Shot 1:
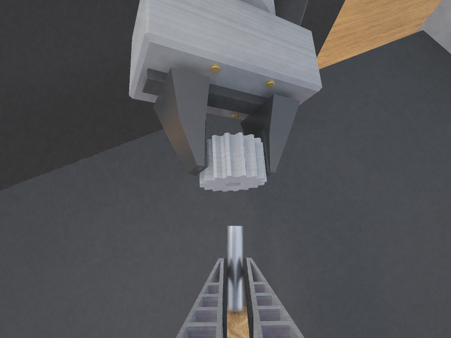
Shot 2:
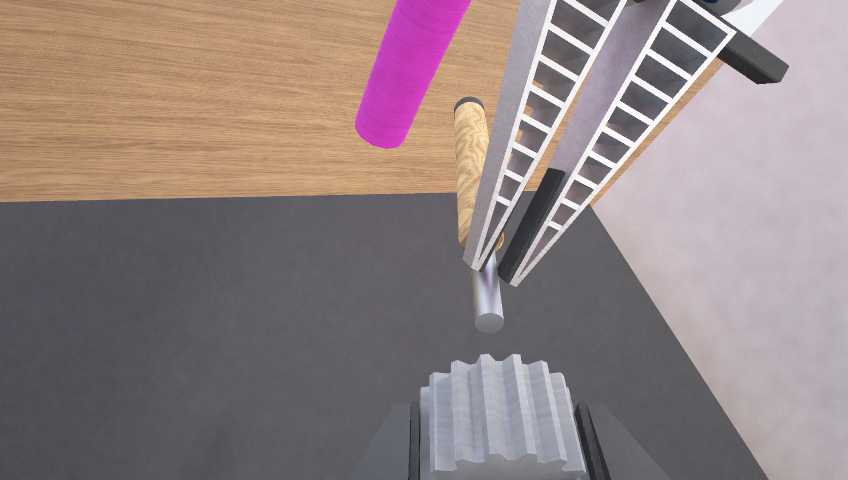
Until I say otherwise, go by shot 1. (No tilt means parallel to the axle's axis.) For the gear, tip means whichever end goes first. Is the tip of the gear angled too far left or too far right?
Too far right
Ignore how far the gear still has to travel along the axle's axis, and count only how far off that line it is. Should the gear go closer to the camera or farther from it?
Closer
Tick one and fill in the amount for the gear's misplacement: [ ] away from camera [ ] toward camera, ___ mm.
Away from camera, 2.8 mm
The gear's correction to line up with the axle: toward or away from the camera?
Toward
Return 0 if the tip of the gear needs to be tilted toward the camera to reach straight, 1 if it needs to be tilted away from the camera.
1
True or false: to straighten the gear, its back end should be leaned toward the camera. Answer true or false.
true
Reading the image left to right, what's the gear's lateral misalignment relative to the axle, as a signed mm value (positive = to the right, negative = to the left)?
-1.0 mm
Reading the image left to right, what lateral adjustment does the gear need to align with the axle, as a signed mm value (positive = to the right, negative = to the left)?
+1.0 mm
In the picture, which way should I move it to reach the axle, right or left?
right
